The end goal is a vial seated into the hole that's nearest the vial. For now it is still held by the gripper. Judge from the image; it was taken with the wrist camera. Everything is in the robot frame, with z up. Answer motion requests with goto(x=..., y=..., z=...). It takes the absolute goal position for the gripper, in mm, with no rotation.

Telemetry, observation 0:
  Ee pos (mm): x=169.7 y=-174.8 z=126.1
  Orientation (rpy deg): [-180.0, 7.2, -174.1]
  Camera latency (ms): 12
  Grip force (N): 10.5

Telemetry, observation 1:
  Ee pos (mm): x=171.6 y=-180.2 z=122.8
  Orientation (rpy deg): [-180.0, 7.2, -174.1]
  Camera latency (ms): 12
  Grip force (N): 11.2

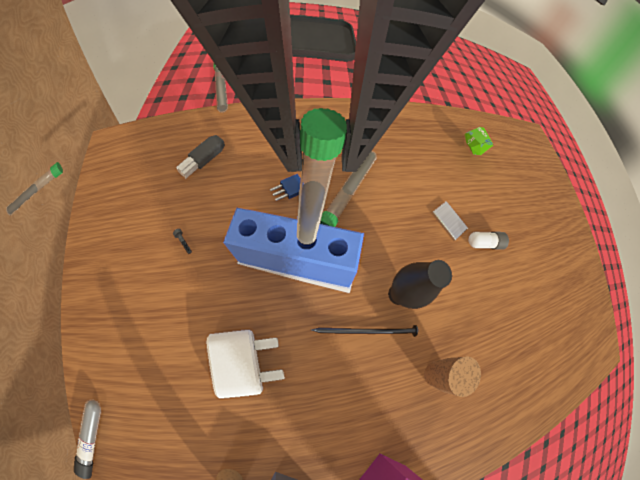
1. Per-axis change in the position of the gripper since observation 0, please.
x=1.9 y=-5.4 z=-3.3

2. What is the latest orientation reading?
[-180.0, 7.2, -174.1]

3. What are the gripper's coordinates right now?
x=171.6 y=-180.2 z=122.8

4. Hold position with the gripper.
goto(x=171.6, y=-180.2, z=122.8)
